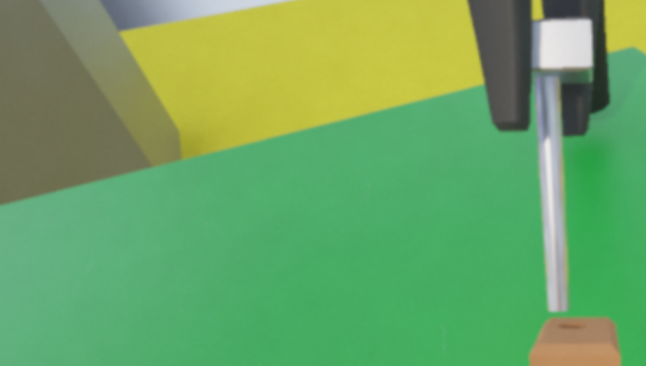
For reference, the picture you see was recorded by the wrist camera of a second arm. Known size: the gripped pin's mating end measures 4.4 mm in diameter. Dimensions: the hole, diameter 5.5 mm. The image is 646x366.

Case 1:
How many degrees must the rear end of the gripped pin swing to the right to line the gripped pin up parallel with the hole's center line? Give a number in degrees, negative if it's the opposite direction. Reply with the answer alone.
1.8

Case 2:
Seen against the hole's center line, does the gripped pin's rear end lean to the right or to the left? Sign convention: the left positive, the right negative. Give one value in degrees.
1.8

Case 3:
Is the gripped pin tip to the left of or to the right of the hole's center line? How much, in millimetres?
Left, 3 mm

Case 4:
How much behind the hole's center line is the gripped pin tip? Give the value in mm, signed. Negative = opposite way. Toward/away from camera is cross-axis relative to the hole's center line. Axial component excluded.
3

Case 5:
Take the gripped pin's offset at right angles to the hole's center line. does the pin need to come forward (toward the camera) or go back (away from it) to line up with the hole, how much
forward, 3 mm
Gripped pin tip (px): (558,309)
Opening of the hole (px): (572,325)
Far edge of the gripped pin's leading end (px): (559,306)
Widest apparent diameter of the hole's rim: 28 px
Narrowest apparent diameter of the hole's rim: 6 px
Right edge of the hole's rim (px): (586,325)
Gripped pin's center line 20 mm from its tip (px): (553,204)
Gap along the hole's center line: 3 mm
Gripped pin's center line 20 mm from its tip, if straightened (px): (556,204)
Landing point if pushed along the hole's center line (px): (559,322)
